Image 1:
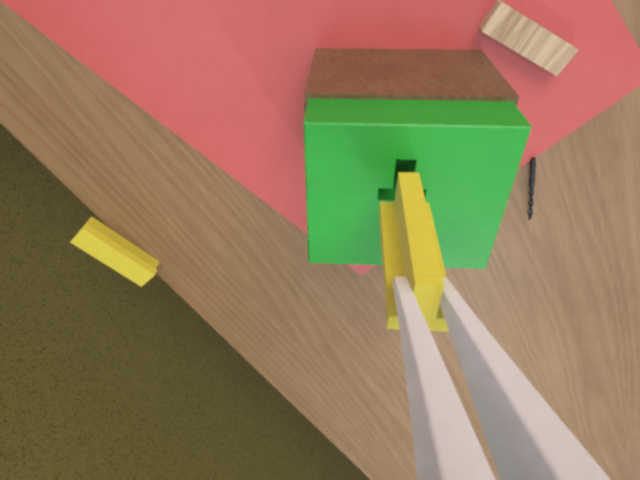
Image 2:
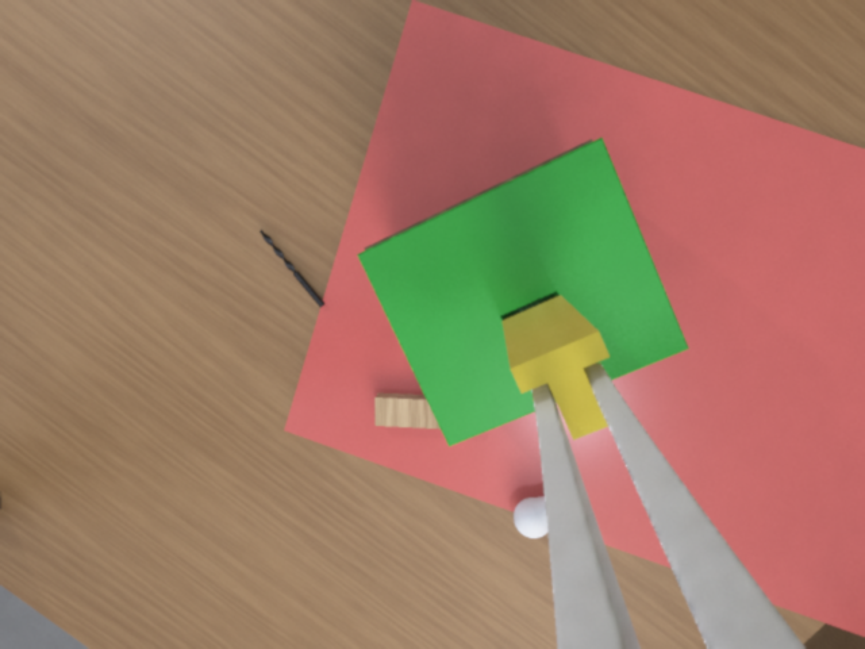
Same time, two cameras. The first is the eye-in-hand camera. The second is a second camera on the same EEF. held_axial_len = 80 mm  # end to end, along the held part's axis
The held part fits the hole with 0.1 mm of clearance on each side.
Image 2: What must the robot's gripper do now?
It's lined up and straight, so slide it straight in.
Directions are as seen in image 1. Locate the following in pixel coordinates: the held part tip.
(405, 194)
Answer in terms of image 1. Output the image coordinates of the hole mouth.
(403, 181)
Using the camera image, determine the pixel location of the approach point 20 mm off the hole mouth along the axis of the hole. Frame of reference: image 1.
(406, 201)
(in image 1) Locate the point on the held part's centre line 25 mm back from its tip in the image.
(410, 222)
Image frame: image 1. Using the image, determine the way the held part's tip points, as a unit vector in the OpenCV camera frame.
[0.06, -0.63, 0.77]
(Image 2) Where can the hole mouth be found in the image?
(540, 330)
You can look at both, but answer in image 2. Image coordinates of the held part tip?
(543, 336)
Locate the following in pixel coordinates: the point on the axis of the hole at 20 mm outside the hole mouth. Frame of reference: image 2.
(545, 340)
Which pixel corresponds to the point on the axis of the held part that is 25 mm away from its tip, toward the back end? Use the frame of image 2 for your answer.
(550, 349)
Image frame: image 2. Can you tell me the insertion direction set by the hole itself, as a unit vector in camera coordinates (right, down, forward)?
[0.09, -0.18, 0.98]
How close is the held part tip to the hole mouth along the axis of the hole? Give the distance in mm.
12.7 mm
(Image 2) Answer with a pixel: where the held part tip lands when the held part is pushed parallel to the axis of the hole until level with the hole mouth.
(540, 330)
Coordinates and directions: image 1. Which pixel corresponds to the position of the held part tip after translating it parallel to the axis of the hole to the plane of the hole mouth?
(403, 181)
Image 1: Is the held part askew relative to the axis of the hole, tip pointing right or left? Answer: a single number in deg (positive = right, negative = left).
0
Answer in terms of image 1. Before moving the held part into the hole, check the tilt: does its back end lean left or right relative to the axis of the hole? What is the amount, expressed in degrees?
0 deg
